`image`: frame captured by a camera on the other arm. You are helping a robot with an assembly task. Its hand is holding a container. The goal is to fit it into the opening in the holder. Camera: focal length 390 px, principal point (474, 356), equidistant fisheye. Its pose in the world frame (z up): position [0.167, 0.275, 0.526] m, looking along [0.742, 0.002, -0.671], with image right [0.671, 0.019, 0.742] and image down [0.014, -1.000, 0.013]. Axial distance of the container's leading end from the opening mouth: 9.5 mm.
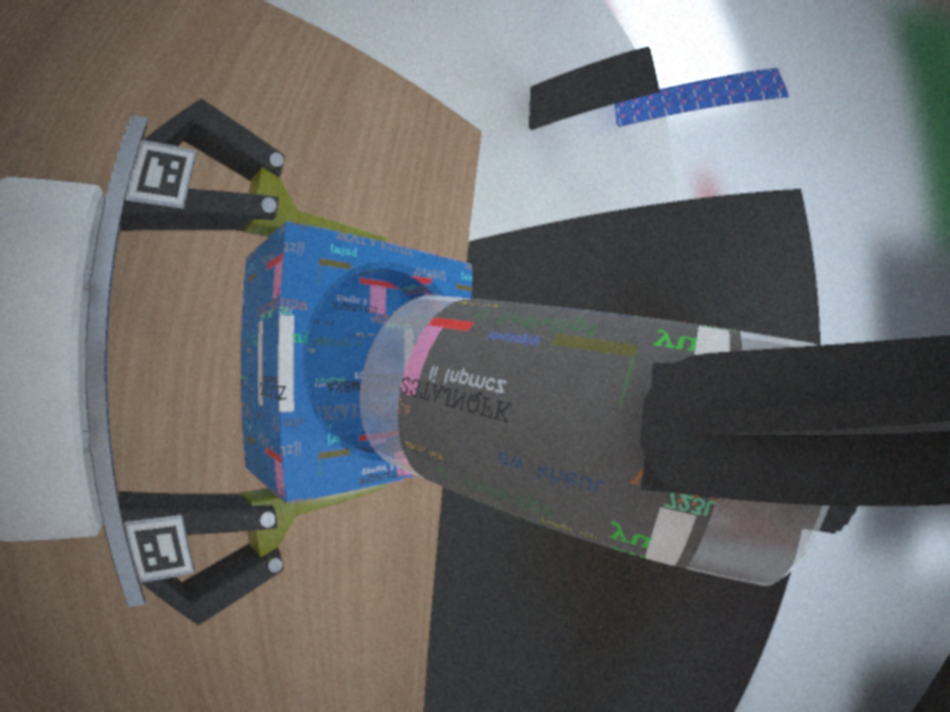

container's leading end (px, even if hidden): (422, 382)
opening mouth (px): (395, 361)
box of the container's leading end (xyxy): [361, 302, 468, 458]
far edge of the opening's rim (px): (461, 364)
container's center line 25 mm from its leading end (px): (493, 400)
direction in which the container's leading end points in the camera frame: [-0.83, -0.15, 0.54]
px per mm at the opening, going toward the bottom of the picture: 3.2
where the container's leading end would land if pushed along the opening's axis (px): (403, 381)

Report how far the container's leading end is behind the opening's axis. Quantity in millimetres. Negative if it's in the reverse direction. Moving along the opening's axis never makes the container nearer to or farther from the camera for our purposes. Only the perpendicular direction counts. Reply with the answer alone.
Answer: 3.3

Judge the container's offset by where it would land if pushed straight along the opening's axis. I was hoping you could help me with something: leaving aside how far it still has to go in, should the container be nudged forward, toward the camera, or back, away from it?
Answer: forward

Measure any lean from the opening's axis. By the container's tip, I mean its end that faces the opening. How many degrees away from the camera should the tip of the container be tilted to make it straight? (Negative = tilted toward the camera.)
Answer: 9°

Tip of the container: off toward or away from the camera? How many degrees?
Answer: Toward, 9°

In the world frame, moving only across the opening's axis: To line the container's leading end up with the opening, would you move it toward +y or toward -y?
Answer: +y

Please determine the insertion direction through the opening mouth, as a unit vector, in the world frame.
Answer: [0.00, -0.02, -1.00]

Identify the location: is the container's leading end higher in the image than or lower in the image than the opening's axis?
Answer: lower

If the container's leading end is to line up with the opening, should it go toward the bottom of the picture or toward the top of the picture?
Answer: up

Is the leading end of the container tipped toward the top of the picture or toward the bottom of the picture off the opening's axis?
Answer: up

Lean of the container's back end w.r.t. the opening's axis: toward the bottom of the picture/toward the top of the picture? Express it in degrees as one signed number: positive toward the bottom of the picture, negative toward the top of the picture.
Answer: 9
